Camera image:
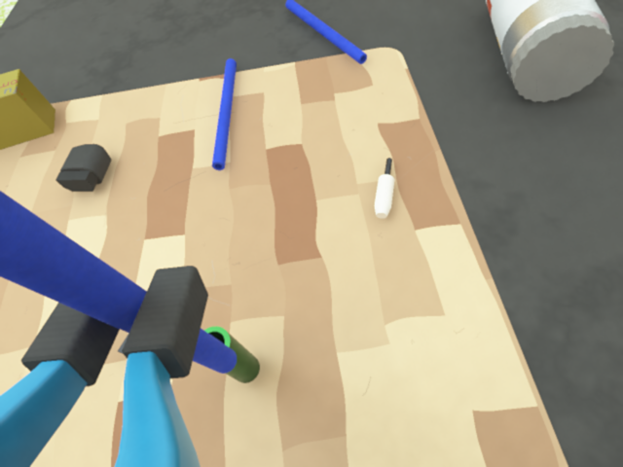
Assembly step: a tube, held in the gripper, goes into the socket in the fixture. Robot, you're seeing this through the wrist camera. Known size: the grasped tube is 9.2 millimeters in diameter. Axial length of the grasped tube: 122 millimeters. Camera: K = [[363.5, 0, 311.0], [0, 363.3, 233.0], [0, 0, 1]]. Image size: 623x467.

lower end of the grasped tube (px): (224, 360)
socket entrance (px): (212, 343)
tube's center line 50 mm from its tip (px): (165, 327)
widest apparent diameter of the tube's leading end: 27 px
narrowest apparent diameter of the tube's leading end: 23 px
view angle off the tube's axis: 20°
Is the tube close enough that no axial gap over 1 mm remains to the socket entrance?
no
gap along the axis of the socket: 8 mm
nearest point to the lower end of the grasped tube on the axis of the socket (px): (205, 338)
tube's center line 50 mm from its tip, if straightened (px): (163, 319)
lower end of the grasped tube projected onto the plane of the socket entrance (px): (230, 364)
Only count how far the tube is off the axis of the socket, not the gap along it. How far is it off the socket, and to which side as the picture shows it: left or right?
9 mm to the right
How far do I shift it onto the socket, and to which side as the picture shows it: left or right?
9 mm to the left
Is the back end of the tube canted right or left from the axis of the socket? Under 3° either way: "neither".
neither
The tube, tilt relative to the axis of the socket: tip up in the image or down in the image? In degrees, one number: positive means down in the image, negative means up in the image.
-3
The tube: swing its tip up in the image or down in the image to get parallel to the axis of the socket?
down
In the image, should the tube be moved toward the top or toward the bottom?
Top
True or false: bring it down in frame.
False
